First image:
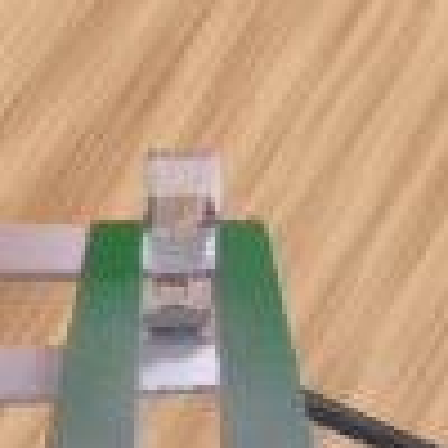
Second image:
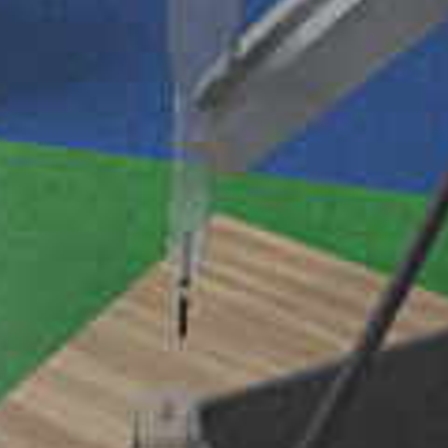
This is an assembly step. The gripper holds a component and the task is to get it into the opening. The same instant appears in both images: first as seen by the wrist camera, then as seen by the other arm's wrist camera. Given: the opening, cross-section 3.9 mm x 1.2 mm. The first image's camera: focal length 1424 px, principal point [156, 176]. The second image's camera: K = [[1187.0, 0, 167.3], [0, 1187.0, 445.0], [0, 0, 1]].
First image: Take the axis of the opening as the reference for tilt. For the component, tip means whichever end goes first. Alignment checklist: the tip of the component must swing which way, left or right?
right
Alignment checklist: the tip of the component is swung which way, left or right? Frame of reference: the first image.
left
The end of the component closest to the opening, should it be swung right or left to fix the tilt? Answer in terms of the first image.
It should be swung right.
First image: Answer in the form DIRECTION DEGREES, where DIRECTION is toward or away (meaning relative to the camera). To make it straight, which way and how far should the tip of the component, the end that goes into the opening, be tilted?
toward 3.1
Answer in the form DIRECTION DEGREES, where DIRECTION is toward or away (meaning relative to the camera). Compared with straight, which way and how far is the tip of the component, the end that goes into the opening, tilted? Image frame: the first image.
away 3.1
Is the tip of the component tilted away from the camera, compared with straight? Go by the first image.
Yes
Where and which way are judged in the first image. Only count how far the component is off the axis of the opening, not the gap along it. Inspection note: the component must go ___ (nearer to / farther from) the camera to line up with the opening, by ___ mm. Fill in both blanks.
Farther from, 1.5 mm
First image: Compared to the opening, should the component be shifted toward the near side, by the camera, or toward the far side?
Toward the far side, 1.5 mm.
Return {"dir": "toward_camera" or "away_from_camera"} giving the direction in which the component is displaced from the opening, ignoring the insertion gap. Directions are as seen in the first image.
{"dir": "toward_camera"}
